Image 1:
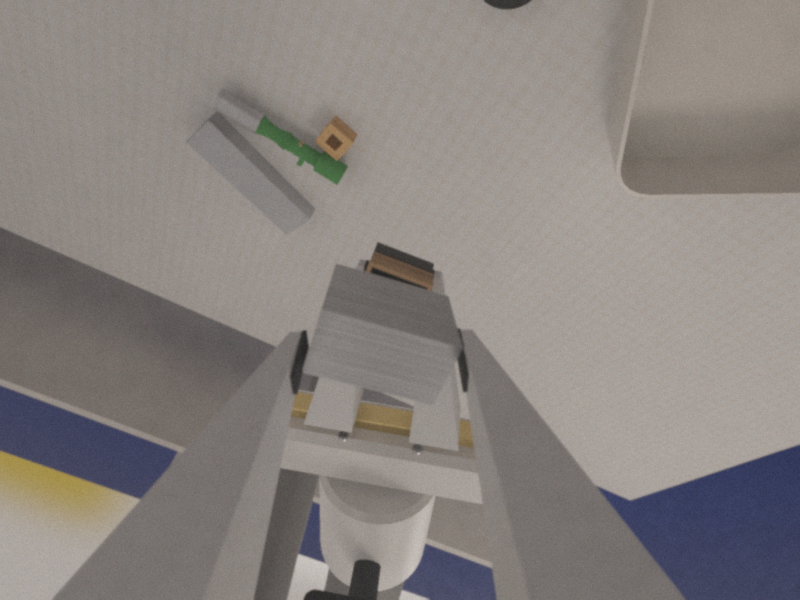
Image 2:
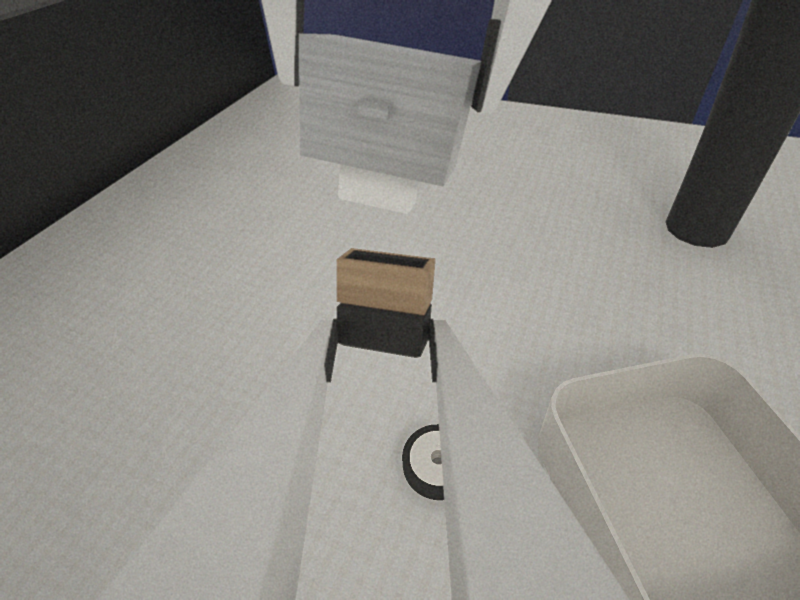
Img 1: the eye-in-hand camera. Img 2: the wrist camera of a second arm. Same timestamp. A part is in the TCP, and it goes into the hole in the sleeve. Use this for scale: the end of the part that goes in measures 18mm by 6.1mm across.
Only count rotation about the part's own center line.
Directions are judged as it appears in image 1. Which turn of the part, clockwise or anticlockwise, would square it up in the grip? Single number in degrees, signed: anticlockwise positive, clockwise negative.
19.5
